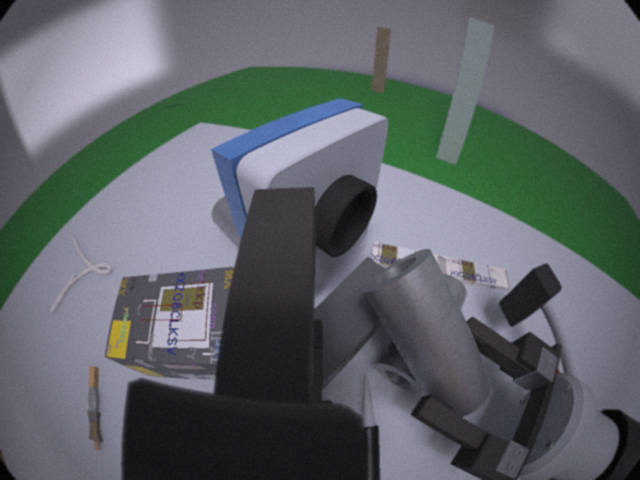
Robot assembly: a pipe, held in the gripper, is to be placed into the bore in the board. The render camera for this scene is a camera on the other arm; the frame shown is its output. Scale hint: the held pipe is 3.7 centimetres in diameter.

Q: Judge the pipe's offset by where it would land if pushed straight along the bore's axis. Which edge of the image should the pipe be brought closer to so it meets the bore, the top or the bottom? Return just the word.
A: top
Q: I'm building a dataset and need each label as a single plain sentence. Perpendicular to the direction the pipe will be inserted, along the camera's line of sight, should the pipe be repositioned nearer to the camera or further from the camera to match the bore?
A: It should be repositioned further from the camera.
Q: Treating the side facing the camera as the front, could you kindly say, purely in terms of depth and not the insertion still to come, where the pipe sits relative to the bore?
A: In front of it
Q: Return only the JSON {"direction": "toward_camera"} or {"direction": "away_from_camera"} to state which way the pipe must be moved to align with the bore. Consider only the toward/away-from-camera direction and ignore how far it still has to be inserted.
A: {"direction": "away_from_camera"}
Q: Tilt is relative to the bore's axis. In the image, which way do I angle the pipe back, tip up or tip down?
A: Tip down
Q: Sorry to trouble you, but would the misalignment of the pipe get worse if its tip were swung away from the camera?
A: No
